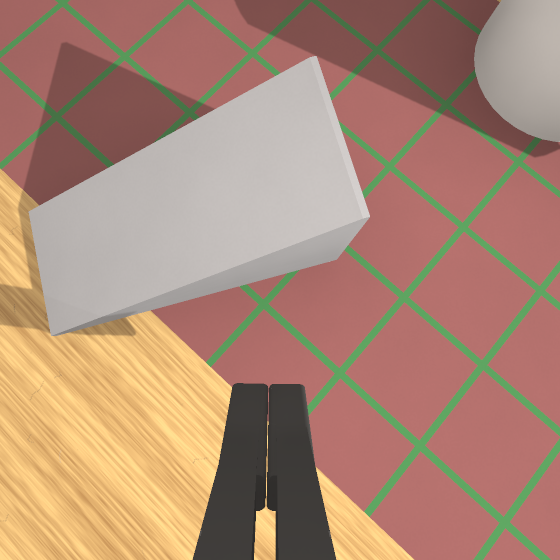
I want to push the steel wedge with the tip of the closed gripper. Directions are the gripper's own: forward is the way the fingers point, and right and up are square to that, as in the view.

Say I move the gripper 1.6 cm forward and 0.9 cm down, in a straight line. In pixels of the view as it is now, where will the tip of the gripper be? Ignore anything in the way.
(268, 391)

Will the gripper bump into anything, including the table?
No.

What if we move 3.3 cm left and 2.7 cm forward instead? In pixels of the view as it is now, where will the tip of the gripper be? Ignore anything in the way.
(174, 349)
